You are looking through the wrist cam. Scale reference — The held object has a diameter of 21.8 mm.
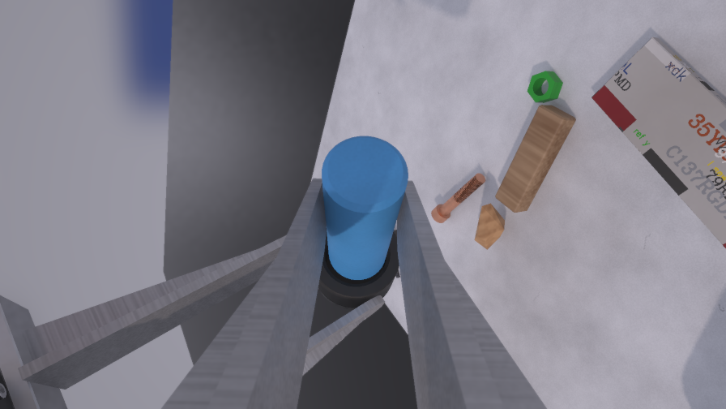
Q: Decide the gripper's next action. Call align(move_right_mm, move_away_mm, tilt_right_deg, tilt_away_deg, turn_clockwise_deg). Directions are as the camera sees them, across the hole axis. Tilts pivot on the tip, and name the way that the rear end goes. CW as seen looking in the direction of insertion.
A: align(-0.6, 0.4, 0, 0, 0)
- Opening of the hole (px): [355, 252]
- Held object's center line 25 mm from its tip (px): [359, 229]
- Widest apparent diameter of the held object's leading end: 49 px
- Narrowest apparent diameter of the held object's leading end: 47 px
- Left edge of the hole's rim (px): [324, 249]
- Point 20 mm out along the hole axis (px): [357, 234]
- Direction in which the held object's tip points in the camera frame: [-0.04, 0.41, 0.91]
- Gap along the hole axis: 0.5 mm
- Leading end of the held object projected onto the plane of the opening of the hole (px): [357, 253]
